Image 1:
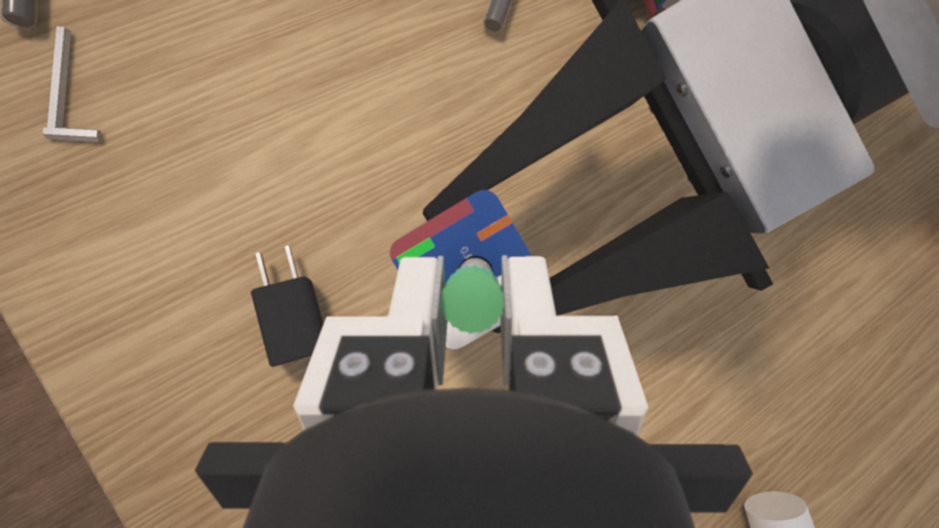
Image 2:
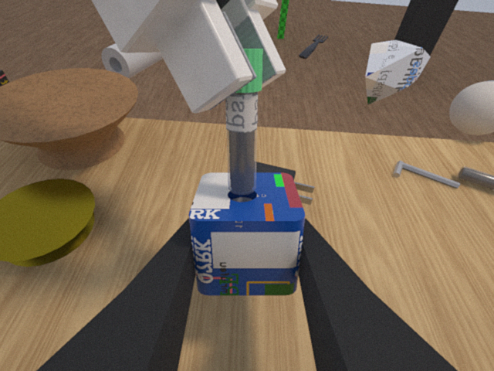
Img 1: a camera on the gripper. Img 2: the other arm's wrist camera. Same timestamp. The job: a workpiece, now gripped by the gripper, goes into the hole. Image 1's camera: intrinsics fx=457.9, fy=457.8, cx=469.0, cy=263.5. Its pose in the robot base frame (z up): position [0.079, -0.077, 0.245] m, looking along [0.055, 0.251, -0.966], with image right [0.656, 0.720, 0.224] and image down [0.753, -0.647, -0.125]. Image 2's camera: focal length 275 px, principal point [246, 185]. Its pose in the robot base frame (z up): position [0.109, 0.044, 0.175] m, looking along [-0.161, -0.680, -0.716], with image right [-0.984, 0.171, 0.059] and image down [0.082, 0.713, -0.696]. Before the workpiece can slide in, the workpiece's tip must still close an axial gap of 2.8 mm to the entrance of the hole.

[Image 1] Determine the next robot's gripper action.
It's lined up and straight, so guide it straight in.
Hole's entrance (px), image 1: [475, 273]
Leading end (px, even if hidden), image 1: [475, 274]
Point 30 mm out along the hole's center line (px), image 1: [474, 285]
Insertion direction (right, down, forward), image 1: [0.02, -0.09, 1.00]
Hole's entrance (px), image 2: [242, 194]
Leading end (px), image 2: [242, 188]
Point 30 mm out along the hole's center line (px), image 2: [241, 127]
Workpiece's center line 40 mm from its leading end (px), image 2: [241, 94]
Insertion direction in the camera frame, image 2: [0.00, 0.89, 0.45]
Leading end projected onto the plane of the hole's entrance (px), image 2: [242, 194]
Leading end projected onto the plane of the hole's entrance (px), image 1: [475, 274]
